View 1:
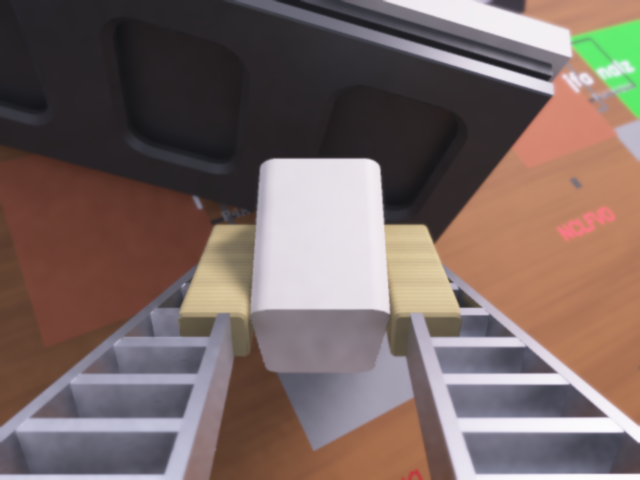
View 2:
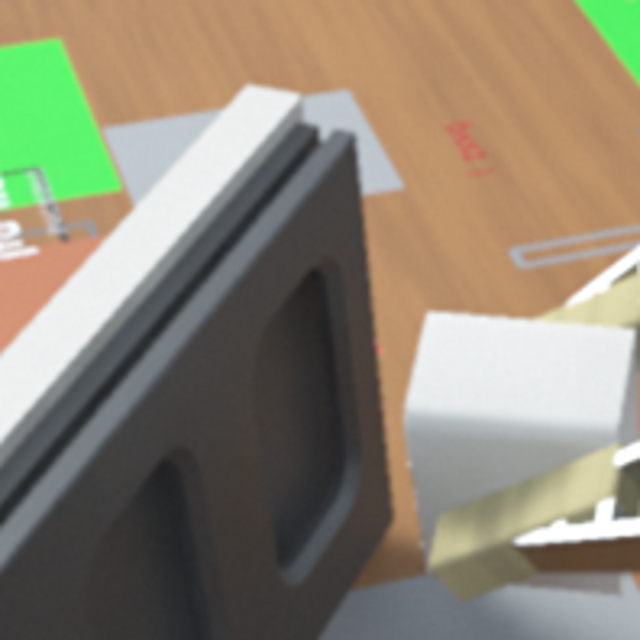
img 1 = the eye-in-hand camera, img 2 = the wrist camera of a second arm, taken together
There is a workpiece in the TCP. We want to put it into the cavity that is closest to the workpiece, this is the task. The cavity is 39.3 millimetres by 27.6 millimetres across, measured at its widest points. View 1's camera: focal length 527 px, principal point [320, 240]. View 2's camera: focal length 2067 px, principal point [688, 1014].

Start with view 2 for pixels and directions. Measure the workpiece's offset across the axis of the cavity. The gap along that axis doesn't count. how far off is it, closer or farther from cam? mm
closer, 15 mm
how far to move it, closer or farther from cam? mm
farther, 15 mm
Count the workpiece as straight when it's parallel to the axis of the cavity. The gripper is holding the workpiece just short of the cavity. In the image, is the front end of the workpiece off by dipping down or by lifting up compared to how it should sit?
down
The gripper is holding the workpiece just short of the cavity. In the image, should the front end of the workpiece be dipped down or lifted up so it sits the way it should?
up
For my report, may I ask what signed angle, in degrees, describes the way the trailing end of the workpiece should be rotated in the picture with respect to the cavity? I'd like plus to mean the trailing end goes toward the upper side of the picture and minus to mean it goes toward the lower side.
-6°
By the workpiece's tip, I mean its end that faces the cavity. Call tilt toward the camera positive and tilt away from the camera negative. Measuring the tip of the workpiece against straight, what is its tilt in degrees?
+8°
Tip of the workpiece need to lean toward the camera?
No
